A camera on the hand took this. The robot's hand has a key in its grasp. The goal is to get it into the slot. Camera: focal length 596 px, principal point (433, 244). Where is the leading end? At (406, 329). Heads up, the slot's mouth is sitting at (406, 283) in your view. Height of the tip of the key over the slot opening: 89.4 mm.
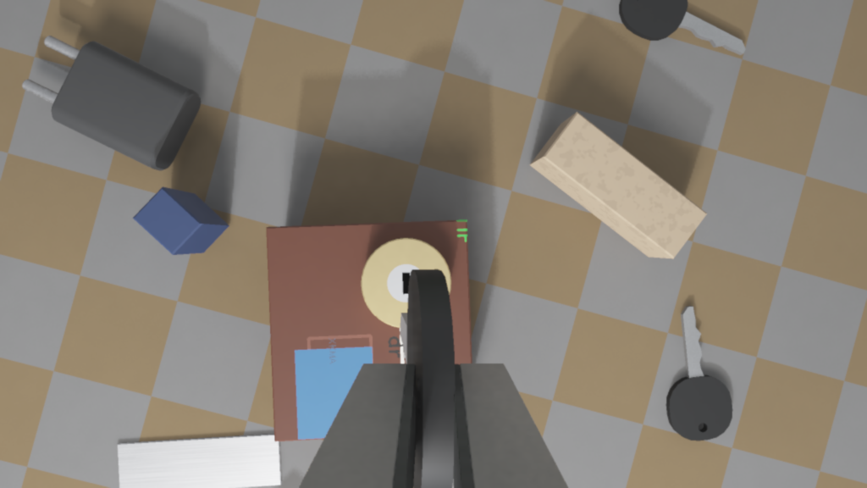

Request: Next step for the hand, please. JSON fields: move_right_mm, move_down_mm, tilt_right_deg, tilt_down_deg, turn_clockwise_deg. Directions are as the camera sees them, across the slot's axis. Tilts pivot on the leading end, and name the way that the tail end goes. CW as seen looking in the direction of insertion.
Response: {"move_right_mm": 0.0, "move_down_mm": -2.4, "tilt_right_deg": -3, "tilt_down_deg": 0, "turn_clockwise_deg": -2}

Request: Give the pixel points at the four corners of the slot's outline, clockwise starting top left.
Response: (402, 272), (409, 272), (410, 293), (402, 294)

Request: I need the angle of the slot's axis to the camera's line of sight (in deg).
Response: 4°

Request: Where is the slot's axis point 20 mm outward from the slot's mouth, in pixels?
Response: (406, 287)

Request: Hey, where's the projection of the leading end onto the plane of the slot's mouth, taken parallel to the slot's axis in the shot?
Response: (406, 290)
